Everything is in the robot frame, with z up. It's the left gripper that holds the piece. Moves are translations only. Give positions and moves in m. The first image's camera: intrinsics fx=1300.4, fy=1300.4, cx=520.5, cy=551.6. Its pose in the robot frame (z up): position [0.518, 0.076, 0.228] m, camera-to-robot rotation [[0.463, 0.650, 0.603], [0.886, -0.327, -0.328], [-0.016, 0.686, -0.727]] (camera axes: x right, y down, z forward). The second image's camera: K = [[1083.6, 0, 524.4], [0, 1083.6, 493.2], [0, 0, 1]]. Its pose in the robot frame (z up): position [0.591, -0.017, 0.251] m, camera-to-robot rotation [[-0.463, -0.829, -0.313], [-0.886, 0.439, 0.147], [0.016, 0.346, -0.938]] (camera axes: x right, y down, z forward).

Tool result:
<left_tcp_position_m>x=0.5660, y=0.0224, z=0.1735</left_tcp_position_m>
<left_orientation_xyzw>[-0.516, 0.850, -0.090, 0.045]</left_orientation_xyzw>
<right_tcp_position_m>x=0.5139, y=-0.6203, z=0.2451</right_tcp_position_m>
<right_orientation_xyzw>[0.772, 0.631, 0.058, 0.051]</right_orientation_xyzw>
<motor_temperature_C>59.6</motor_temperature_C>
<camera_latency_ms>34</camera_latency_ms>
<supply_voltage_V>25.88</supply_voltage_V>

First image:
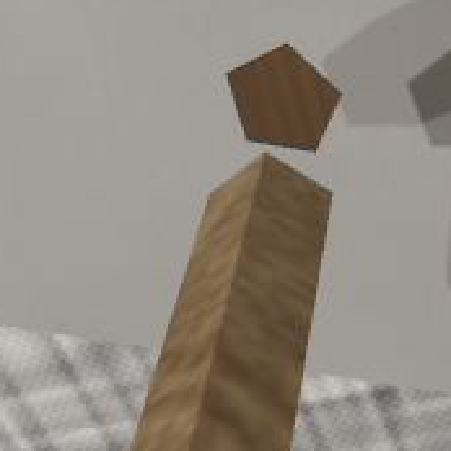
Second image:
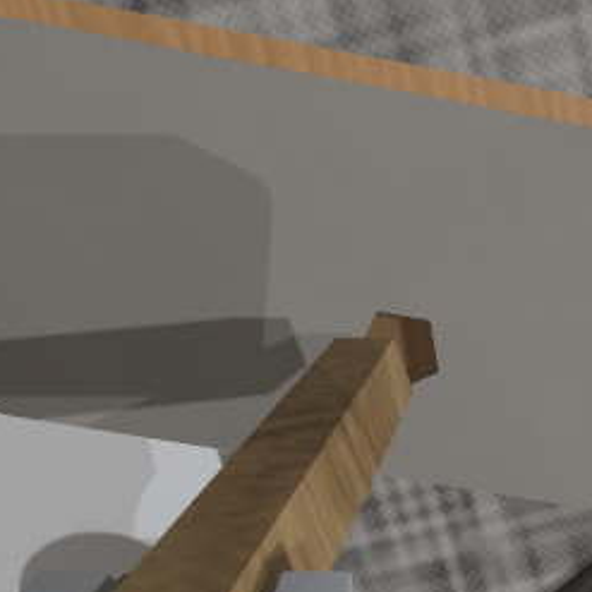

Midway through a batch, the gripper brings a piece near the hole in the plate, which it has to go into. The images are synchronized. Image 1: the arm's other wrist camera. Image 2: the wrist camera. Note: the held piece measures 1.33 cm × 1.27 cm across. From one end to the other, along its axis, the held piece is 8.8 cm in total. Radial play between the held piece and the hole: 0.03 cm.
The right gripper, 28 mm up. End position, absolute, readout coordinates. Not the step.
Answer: x=0.5139, y=-0.6203, z=0.2731
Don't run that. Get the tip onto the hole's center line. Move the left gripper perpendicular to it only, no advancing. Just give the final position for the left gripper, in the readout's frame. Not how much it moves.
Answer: x=0.5635, y=0.0212, z=0.1735
